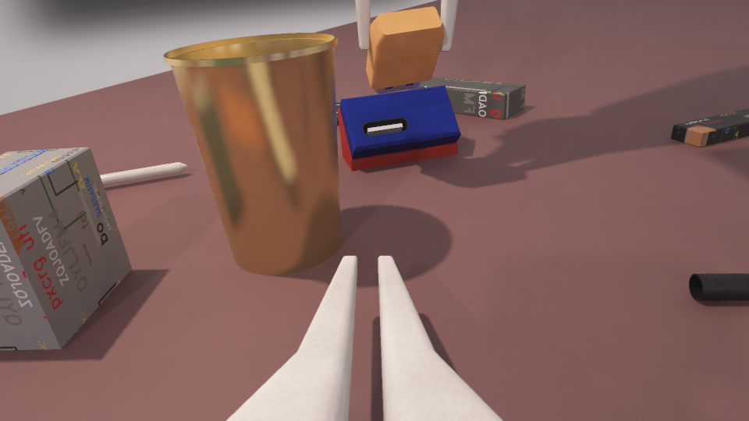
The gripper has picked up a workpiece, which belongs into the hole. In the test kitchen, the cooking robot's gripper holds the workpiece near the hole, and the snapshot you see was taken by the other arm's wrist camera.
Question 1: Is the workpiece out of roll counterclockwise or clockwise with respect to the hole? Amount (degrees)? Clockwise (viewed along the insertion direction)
0 deg
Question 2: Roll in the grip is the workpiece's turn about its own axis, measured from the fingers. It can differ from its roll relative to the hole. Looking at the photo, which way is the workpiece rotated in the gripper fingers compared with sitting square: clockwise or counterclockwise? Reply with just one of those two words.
counterclockwise
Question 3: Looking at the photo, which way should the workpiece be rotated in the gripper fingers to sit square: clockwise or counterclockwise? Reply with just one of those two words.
clockwise
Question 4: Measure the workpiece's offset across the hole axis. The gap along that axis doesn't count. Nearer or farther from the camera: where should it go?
nearer
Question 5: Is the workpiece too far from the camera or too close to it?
Too far from the camera, by 13 mm.
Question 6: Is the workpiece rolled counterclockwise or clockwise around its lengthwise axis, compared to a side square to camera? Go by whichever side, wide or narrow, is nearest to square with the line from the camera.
Counterclockwise
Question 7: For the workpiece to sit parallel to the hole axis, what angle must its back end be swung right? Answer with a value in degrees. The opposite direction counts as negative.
+3
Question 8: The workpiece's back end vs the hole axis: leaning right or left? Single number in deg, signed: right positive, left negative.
-3
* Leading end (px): [396, 84]
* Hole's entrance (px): [385, 126]
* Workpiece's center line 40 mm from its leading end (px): [407, 32]
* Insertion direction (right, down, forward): [-0.12, 0.33, 0.93]
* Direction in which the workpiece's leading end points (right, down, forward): [-0.07, 0.34, 0.94]
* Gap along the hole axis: 22 mm
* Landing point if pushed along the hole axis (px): [389, 107]
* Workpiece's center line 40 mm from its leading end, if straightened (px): [412, 33]
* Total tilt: 3 deg
